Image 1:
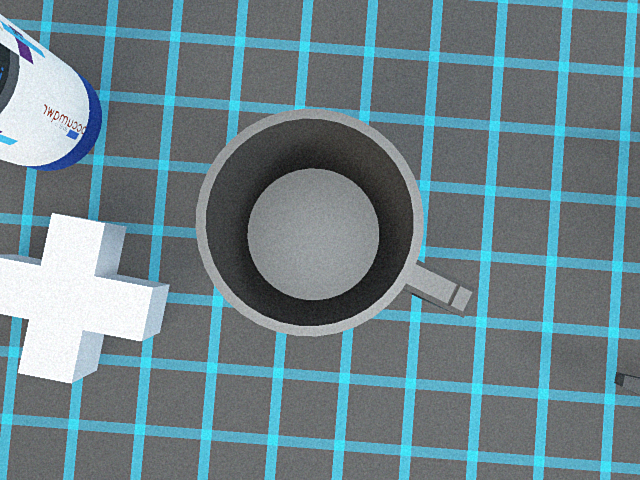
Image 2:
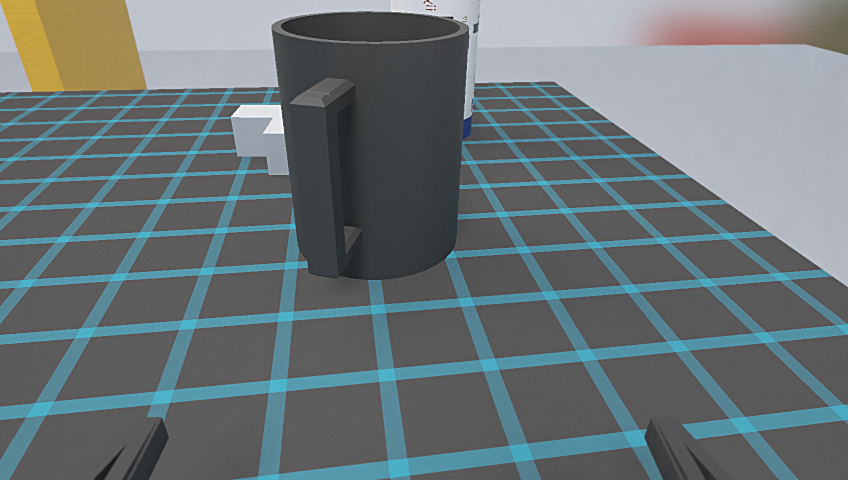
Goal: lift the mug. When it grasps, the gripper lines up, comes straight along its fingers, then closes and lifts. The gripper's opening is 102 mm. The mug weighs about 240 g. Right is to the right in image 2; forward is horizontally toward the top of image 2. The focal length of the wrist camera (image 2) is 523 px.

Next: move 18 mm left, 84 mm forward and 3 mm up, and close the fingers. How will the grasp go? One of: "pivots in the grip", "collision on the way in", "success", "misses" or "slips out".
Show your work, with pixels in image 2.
Open fingertips: [214, 221] and [508, 224]
Their height above the table: 45 mm
Way in: clear.
Between the pads: nothing. They close 3 mm short of it.
Answer: misses

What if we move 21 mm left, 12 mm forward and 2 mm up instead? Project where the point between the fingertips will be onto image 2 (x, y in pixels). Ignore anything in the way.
[316, 378]

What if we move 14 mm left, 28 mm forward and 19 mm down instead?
[361, 387]

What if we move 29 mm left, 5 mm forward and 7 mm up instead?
[272, 385]

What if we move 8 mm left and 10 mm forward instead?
[376, 389]

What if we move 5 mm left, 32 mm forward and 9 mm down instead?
[392, 352]
